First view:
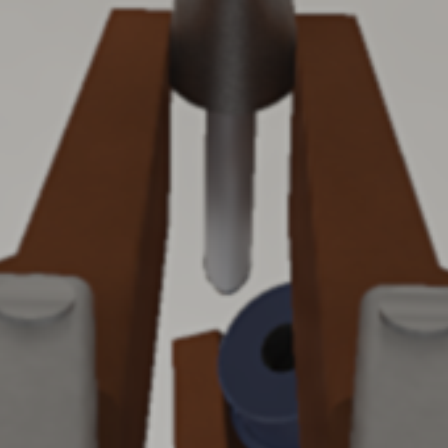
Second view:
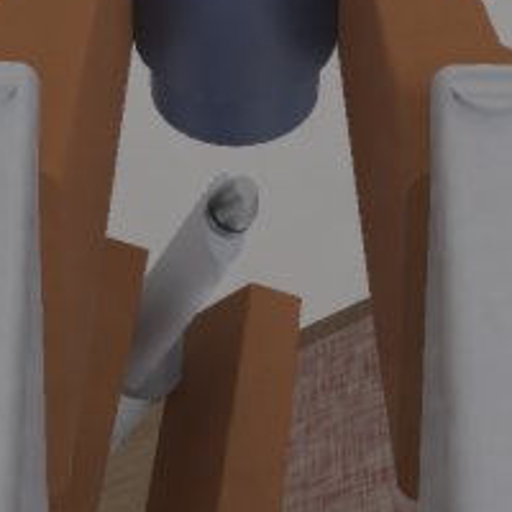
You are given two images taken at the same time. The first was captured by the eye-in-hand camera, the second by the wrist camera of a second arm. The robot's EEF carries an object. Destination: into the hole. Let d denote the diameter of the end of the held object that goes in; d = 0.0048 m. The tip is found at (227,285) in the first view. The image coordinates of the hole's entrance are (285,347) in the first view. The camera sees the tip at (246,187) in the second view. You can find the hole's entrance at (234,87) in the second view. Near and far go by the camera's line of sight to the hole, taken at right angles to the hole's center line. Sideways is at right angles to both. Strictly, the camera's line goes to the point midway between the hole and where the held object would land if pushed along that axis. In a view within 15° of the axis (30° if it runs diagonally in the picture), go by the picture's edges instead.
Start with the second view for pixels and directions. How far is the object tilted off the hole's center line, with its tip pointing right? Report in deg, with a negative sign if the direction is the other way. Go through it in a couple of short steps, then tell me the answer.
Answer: Tip at (246,187)
20 mm back along its center line: (166,299)
If it were straight, that would be at (245,333)
The difference has a component of 79.0 px left
At about 9.59 px/mm, that's 79.0 / 9.59 = 8.2 mm
Its back end leans asin(8.2 / 20) = 24° that way, so its tip points right
Answer: +24
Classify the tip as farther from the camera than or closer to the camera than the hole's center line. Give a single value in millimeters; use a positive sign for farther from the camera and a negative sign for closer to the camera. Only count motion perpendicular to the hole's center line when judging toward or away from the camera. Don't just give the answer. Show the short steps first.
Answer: The second view: tip at (246,187), hole at (234,87)
The first view: tip at (227,285), hole at (285,347)
Let g be the gap along the axis, d the offset away from the second view's camera, and s the offset to the right in the second view
s ≈ 1.2 mm
In the second view it looks 9.3 mm out along the axis: 0.75 g - 0.67 d = 9.3
In the first view it looks 8.1 mm out along the axis: 0.6 g + 0.69 d + 0.4 s = 8.1
Solving: g = 12.5 mm, d = 0.1 mm
Answer: +0.1
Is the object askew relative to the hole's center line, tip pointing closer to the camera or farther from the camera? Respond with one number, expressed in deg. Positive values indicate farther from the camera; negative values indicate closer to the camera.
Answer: -8
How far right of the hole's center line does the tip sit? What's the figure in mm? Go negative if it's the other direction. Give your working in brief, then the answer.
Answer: Tip at (246,187), hole at (234,87)
Gap along the axis ≈ 12.6 mm
Pushed straight in, it lands at (247,86)
Its miss has a component of 12.8 px right
Scale that way ≈ 10.58 px/mm
Offset = 12.8 / 10.58 = 1.2 mm
Answer: +1.2
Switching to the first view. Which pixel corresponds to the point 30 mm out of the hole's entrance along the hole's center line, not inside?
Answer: (164,183)
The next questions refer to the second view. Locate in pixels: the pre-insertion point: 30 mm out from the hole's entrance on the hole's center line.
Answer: (233,316)
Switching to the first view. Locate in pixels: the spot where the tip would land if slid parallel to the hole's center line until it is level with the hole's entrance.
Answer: (274,348)
